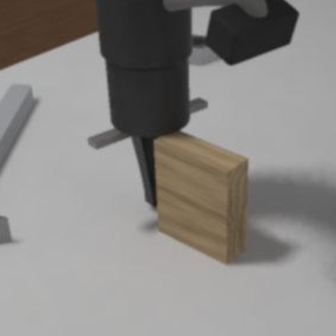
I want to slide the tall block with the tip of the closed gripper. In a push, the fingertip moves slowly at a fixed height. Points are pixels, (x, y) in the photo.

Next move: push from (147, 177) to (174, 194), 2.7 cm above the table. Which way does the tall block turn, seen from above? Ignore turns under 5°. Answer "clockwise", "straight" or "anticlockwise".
straight
